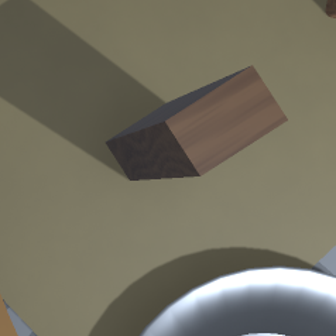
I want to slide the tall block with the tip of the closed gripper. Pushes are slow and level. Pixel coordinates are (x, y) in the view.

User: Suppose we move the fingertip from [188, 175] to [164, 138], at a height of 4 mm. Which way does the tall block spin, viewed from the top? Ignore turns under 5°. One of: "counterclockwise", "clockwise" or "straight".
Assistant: counterclockwise

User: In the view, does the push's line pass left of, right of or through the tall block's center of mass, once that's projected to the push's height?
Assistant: Right of it

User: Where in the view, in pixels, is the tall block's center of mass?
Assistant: [180, 133]

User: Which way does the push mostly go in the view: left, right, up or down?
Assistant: up
